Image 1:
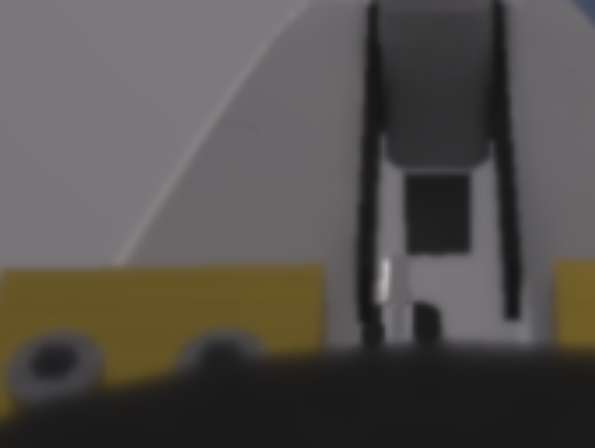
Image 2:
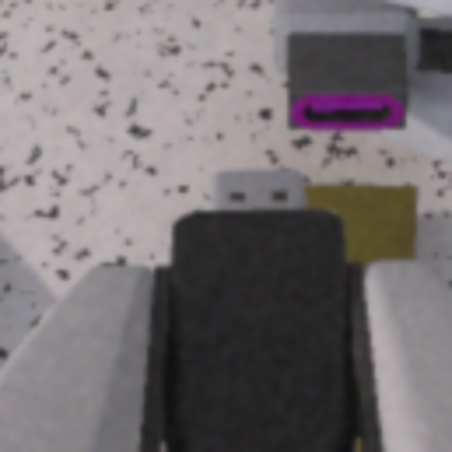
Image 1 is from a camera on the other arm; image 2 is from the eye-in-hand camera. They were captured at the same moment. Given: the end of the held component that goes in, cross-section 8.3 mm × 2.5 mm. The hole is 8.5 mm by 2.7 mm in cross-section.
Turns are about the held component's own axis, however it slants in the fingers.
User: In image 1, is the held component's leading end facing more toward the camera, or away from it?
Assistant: Toward
